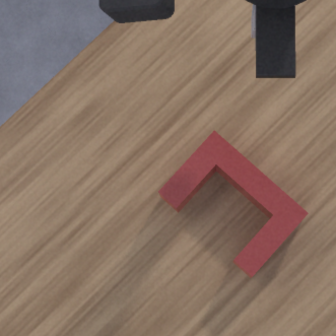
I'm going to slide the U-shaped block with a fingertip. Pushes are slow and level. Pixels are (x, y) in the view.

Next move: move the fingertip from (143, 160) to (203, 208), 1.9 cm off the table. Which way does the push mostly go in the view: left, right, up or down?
right

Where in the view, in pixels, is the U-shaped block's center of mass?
(238, 198)

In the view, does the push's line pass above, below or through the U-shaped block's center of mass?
Below it

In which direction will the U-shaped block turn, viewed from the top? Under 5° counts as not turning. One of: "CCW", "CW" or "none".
CCW
